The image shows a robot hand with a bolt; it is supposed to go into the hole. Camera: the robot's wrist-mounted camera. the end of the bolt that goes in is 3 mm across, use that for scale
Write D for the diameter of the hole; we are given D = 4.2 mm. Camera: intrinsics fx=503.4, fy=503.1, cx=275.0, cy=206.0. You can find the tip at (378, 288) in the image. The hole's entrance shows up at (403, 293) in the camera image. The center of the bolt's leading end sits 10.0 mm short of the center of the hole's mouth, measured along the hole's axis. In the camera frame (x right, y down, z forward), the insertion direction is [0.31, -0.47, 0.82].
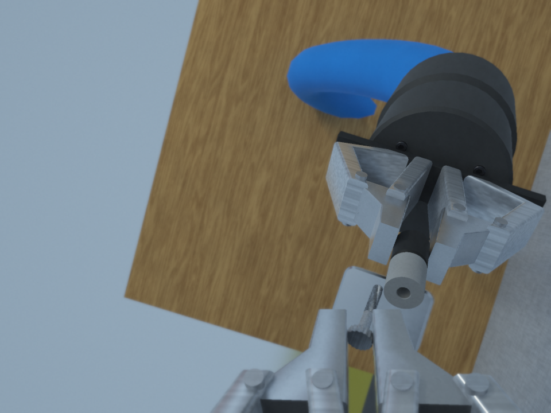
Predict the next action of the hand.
Tilt the bolt's rear end 5 degrees right and 6 degrees towards the camera, pivoting on its tip. Move the bolt 7.5 mm right and 7.5 mm away from the camera. Then guide it straight in.
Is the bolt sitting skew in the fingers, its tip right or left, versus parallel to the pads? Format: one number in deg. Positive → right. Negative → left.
17
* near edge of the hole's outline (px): (404, 287)
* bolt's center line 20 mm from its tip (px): (359, 338)
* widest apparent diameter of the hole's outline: 14 px
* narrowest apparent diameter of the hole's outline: 11 px
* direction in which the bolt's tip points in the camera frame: [0.40, -0.54, 0.74]
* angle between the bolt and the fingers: 17 degrees
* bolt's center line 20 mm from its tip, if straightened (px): (366, 334)
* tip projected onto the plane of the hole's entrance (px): (383, 268)
